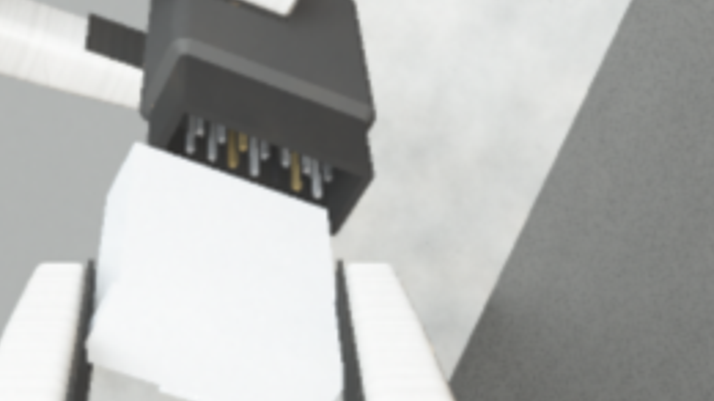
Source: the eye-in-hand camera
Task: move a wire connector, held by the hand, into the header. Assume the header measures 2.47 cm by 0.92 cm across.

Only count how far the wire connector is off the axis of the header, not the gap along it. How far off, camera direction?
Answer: 4.8 mm too close to the camera.

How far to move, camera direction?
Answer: 4.8 mm away from the camera.

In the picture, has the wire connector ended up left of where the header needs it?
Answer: Yes

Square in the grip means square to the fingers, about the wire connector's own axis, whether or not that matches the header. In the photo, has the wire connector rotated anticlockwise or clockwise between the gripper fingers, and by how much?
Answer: It has rotated 24° clockwise between the fingers.

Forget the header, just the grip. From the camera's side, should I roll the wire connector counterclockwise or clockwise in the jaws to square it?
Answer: counterclockwise

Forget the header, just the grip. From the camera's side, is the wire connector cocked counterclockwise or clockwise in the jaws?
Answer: clockwise
